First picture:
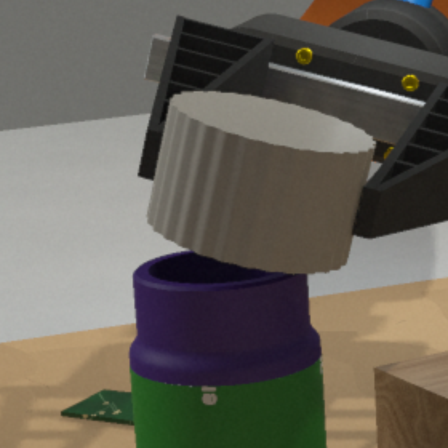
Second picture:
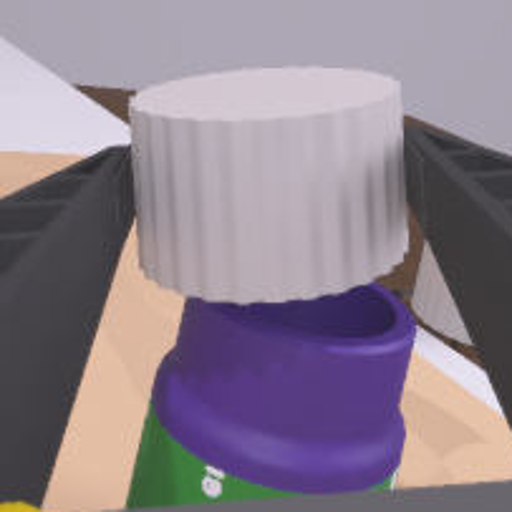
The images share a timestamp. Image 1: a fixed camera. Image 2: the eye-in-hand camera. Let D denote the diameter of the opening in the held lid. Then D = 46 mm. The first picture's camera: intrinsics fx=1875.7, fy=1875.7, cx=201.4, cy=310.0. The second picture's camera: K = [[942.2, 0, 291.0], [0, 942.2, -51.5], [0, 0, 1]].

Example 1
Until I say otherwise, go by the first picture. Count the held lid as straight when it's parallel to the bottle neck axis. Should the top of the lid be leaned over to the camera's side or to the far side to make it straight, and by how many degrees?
To the far side, 3 degrees.

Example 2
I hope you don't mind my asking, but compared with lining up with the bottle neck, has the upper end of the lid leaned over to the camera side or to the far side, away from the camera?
Camera side

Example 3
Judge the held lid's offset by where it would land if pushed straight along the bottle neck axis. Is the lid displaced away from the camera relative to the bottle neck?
No

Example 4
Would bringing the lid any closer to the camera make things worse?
Yes

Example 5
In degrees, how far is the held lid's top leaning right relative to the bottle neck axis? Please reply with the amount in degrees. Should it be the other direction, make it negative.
16

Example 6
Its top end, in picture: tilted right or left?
right

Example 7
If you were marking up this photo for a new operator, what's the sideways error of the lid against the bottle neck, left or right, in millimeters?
Right, 7.4 mm
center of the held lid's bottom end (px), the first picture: (247, 237)
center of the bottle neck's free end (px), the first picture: (219, 265)
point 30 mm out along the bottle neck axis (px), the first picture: (211, 149)
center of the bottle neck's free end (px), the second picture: (304, 292)
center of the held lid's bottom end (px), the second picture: (273, 247)
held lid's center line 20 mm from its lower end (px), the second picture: (268, 145)
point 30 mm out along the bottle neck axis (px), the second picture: (339, 142)
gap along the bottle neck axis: 7.3 mm
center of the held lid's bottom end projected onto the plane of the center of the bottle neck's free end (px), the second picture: (265, 284)
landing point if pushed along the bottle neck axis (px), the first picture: (248, 265)

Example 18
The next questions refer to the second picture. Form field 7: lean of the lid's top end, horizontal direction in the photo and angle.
Left, 16°

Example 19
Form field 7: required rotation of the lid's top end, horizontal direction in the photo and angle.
Right, 16°

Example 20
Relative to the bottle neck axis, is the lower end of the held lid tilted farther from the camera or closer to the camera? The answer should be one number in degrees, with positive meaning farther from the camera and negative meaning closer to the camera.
3

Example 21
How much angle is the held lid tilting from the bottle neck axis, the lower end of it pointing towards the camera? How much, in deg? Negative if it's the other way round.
-3
